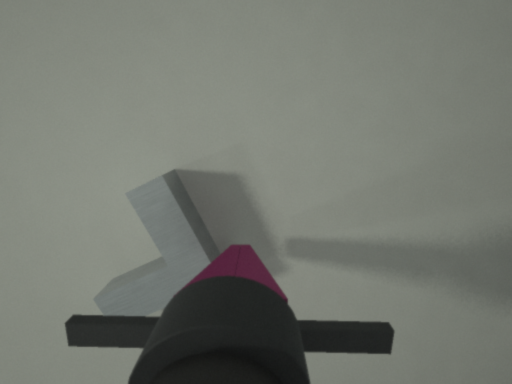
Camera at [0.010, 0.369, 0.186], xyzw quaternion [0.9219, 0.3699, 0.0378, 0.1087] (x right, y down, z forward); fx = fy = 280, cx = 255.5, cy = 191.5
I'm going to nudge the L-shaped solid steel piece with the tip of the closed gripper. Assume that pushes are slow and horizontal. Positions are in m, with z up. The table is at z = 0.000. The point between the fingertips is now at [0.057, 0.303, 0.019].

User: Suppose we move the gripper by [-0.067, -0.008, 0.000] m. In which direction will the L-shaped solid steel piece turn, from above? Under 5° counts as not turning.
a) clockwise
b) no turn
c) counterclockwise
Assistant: c
